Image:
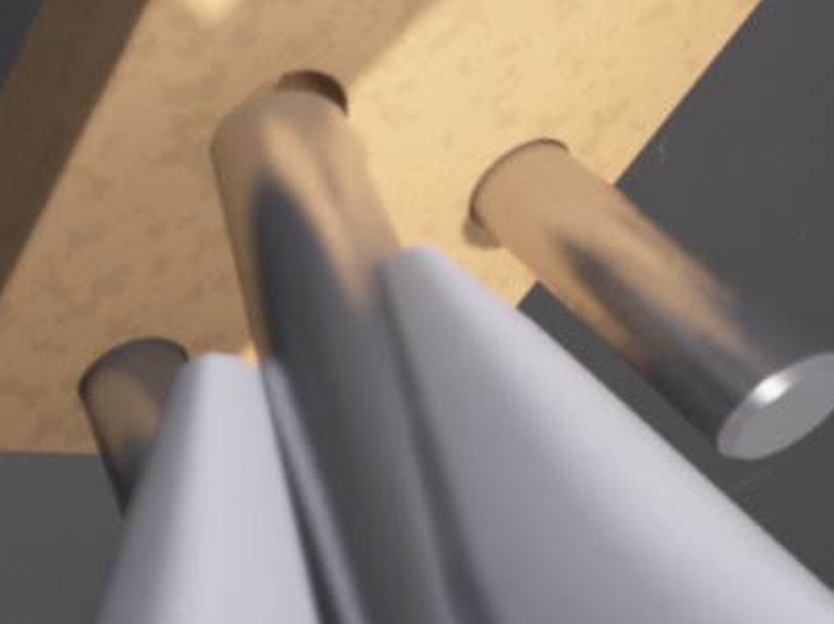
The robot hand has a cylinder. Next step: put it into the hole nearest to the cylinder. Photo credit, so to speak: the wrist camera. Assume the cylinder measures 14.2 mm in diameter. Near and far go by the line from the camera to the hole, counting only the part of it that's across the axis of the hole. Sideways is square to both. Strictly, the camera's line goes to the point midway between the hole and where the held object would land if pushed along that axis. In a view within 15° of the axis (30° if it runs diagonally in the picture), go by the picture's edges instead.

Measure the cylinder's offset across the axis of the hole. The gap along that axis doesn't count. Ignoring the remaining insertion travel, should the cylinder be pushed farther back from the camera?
Yes.
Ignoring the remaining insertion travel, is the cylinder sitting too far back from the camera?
No.
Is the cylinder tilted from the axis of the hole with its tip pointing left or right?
Right
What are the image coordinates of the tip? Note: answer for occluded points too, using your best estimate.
[277, 137]
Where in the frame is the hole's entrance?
[286, 129]
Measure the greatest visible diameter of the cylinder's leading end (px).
121 px
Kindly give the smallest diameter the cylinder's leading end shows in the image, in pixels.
85 px
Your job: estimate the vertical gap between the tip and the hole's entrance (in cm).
0.4 cm
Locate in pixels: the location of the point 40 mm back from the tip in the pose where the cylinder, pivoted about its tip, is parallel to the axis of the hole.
[600, 515]
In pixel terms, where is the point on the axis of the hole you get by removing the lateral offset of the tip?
[306, 150]
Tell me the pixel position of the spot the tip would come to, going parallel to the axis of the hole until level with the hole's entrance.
[258, 115]
